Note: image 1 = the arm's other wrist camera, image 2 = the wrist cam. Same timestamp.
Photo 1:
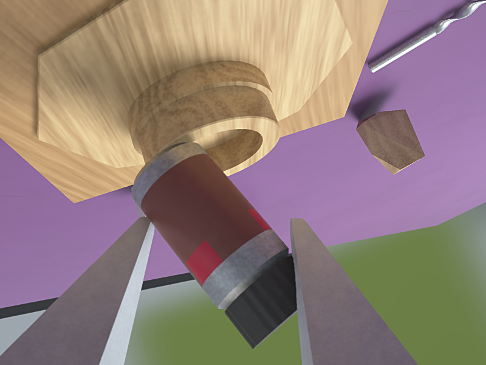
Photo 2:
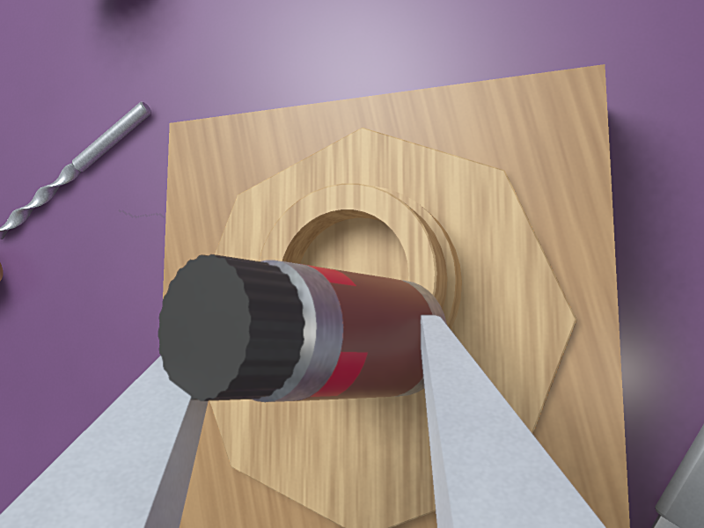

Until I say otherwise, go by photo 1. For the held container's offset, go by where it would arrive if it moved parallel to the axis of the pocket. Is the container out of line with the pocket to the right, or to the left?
left
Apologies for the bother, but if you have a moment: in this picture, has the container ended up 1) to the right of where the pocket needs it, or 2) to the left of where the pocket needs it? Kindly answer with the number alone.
2
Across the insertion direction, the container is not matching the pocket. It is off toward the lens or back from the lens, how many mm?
Toward the lens, 15 mm.
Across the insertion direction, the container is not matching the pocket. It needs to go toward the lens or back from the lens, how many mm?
Back from the lens, 15 mm.
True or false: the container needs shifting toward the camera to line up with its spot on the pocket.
False
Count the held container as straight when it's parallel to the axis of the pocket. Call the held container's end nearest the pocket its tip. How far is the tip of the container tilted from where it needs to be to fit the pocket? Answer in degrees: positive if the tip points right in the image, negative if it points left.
-20°
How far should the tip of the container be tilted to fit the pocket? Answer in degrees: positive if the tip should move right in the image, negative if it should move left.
+20°
